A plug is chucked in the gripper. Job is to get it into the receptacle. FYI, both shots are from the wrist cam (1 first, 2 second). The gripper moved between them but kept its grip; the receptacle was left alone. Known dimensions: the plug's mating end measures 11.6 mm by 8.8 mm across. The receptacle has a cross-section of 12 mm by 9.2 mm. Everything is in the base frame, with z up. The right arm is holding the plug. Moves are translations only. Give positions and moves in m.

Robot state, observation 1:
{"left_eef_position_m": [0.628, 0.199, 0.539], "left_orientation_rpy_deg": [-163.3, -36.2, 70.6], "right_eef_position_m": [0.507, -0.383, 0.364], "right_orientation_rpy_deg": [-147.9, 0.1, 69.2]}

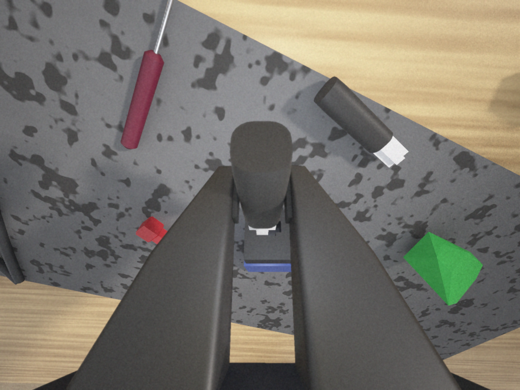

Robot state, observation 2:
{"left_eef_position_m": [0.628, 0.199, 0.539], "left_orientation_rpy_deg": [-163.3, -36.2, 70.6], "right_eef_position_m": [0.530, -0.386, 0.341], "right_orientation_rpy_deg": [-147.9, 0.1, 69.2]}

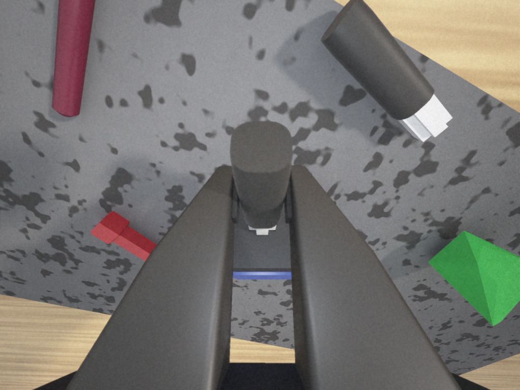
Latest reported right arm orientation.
[-147.9, 0.1, 69.2]
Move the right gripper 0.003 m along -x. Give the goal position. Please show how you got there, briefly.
Now at [0.530, -0.386, 0.341]
Move by [-0.003, 0.000, 0.000]
x: 0.530 - 0.003 = 0.527
y: -0.386 + 0.000 = -0.386
z: 0.341 + 0.000 = 0.341
Answer: [0.527, -0.386, 0.341]
